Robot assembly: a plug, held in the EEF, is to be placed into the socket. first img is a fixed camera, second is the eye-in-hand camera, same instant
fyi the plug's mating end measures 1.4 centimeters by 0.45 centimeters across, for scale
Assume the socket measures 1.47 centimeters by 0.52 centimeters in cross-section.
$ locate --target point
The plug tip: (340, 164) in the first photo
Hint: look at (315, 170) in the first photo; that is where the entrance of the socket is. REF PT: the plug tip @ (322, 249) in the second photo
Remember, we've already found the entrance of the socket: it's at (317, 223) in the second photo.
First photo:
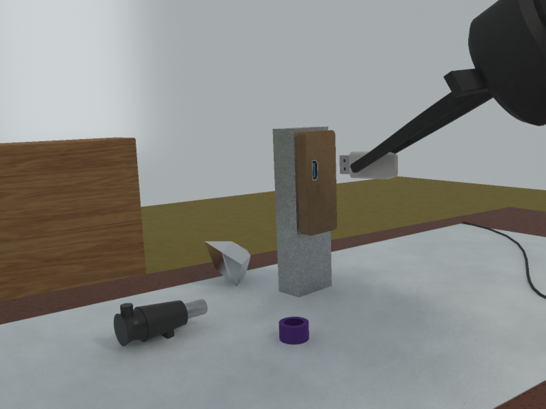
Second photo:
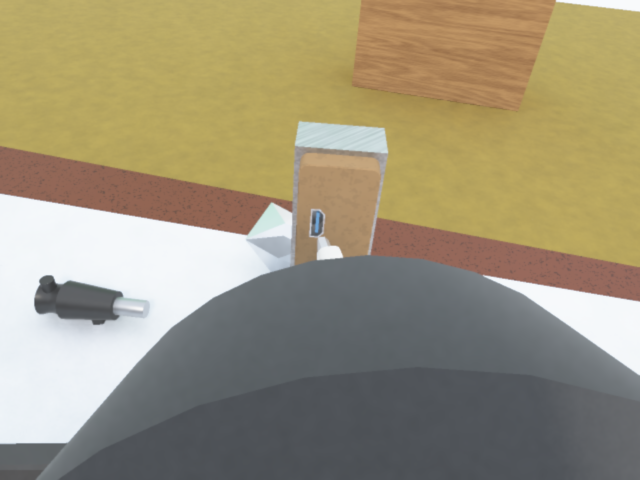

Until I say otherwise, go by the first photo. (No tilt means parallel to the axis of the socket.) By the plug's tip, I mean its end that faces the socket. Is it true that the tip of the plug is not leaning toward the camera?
No

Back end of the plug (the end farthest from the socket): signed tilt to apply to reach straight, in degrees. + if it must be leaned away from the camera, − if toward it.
-14.9°

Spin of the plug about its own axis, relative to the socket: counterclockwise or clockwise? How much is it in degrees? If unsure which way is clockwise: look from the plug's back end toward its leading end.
counterclockwise, 2.1 deg

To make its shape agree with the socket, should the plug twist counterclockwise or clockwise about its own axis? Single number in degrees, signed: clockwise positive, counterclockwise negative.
2.1

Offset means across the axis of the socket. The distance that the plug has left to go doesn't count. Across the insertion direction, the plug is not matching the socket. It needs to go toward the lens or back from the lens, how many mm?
Toward the lens, 2 mm.

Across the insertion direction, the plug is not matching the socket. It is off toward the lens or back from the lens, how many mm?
Back from the lens, 2 mm.
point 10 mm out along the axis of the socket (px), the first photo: (324, 170)
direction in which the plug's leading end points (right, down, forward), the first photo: [-0.84, -0.06, 0.53]
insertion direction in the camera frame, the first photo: [-0.68, -0.09, 0.73]
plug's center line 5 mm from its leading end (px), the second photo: (325, 257)
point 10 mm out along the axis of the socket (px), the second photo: (316, 237)
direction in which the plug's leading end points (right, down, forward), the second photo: [-0.22, -0.63, 0.75]
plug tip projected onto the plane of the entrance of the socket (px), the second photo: (324, 215)
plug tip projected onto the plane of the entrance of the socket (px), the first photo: (317, 163)
